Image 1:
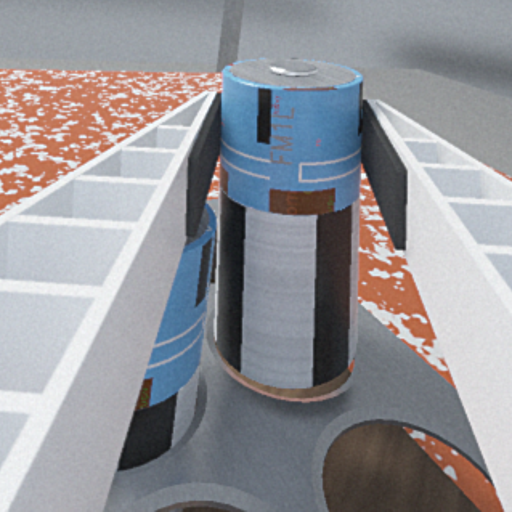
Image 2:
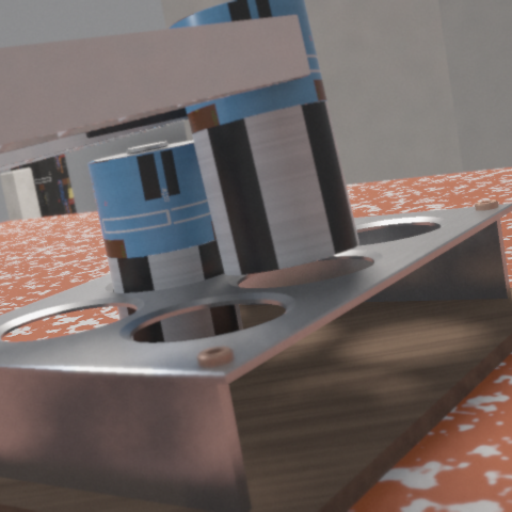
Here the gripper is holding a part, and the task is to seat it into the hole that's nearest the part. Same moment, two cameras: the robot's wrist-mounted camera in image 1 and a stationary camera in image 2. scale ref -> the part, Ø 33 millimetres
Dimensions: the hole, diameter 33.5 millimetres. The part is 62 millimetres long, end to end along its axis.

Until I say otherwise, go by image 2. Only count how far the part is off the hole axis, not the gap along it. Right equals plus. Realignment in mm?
2.6 mm
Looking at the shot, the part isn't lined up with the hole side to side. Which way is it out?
Left
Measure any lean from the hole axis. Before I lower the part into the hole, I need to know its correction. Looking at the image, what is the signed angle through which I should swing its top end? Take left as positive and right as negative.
-3°
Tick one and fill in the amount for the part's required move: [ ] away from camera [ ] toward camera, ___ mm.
Away from camera, 1.0 mm
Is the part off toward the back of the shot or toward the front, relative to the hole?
Toward the front
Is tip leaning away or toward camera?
toward
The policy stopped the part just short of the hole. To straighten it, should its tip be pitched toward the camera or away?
Its tip should be pitched away from the camera.
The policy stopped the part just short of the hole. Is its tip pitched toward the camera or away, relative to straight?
Its tip is pitched toward the camera.
